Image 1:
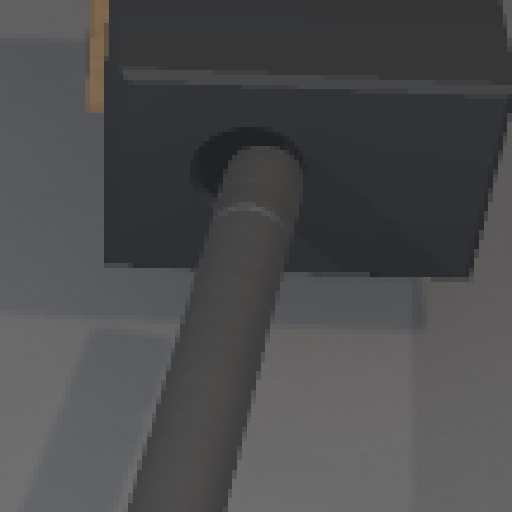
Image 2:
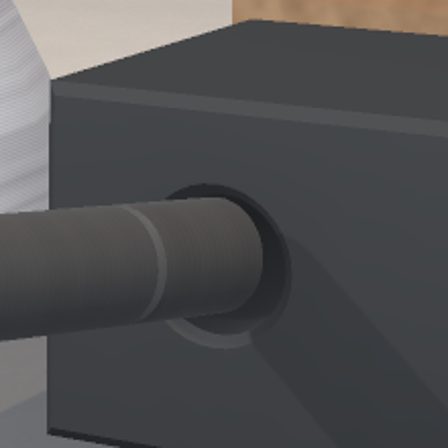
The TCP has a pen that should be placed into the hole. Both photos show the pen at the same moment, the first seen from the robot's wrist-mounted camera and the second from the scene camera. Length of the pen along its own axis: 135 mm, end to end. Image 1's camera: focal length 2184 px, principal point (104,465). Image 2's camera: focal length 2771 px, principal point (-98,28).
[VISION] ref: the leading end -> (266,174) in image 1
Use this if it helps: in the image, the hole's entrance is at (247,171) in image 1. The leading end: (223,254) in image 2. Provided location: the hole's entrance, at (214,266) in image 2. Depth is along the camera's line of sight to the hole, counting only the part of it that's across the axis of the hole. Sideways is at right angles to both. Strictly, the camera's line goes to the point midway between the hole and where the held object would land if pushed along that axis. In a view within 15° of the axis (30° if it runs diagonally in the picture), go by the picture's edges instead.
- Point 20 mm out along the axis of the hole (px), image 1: (255,295)
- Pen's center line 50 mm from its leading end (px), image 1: (188,467)
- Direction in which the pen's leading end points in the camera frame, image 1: [0.20, -0.64, 0.74]
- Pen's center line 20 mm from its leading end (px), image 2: (51,272)
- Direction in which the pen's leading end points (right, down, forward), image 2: [0.68, 0.00, 0.73]
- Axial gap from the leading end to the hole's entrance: 2 mm
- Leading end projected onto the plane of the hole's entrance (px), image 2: (236,248)
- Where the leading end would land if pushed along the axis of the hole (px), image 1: (265,160)

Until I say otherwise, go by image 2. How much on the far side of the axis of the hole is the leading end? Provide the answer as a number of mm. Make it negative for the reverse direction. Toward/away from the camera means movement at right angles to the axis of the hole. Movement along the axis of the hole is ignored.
-2

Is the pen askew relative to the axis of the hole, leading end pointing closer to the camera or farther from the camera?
Closer

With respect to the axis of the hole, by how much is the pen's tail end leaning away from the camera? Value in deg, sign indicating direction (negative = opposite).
7

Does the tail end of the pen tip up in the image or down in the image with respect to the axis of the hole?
Up

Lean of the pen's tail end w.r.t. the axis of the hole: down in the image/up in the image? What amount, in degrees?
Up, 11°

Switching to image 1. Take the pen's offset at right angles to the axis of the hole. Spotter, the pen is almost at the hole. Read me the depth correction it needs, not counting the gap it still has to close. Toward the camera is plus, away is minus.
-1 mm

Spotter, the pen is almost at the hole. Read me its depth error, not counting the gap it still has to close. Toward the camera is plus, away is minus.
+1 mm

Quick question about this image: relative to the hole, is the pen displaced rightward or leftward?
It's displaced rightward.

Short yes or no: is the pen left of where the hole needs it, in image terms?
No
